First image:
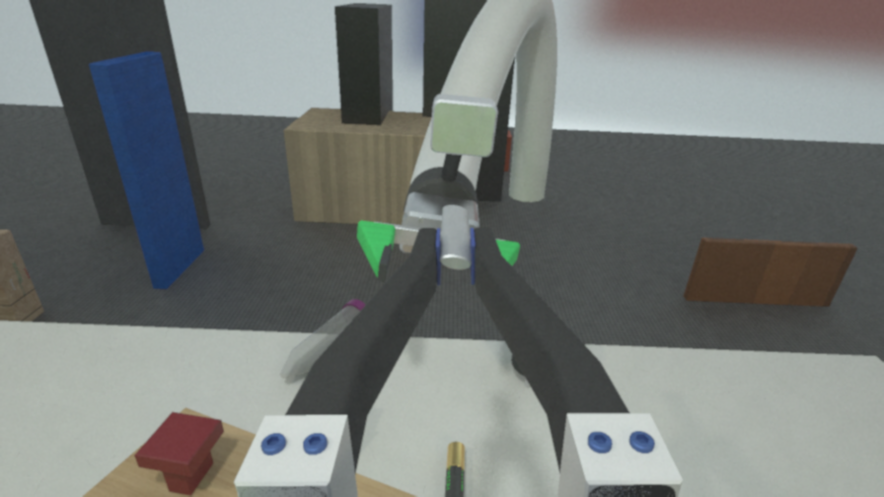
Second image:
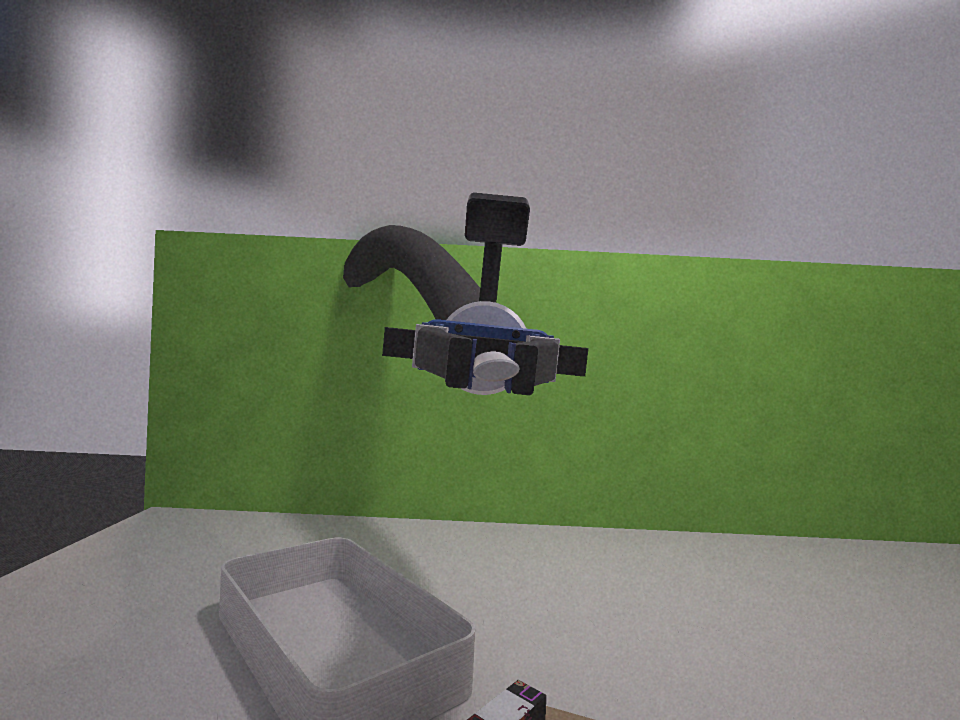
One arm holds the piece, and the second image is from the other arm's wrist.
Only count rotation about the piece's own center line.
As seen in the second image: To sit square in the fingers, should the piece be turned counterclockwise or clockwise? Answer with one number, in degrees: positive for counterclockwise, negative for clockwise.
-11

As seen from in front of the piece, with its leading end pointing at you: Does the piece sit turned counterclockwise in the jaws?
Yes

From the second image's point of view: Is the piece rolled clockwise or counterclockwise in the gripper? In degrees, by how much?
Counterclockwise, 11°

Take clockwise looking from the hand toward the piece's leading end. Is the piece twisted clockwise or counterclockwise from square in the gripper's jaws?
Clockwise
